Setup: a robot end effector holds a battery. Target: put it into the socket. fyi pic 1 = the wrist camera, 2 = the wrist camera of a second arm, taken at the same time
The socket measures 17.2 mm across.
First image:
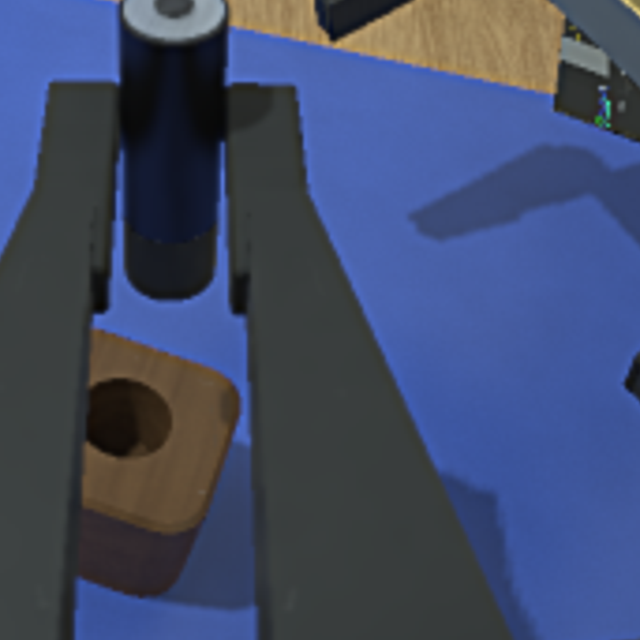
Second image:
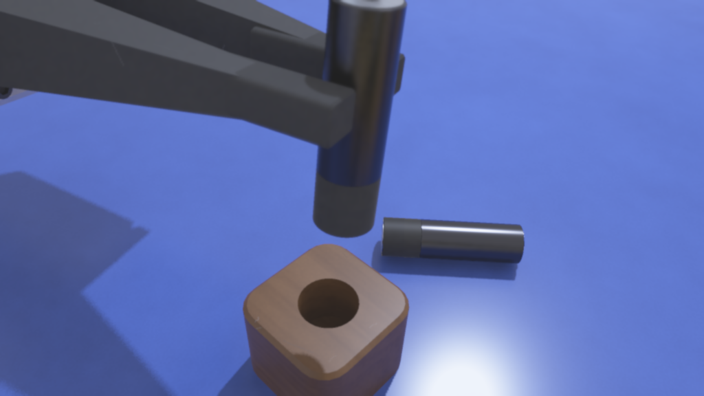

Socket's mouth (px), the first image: (124, 417)
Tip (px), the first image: (170, 268)
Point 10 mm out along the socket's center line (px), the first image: (132, 386)
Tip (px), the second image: (343, 220)
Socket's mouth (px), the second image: (328, 302)
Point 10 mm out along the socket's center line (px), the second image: (328, 279)
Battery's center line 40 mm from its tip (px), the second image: (362, 50)
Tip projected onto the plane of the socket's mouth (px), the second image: (341, 314)
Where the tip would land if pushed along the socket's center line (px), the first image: (135, 396)
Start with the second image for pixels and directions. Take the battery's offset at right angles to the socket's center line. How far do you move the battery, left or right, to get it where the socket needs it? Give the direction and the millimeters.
3.5 mm left
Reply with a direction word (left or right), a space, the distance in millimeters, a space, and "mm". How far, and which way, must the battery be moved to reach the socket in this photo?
left 3.5 mm
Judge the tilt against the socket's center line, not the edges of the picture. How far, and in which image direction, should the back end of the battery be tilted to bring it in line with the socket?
4° to the left
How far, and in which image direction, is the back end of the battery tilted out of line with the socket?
4° to the right
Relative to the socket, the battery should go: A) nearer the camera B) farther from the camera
B
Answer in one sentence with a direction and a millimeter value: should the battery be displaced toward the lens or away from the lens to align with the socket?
It should be displaced 3.9 mm away from the lens.
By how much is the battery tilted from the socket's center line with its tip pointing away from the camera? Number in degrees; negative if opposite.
-8
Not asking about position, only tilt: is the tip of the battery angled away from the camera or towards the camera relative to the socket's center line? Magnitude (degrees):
Towards, 8°
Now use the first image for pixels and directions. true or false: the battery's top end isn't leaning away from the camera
true
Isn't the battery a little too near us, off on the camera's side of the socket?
No
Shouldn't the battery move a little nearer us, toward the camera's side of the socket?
Yes
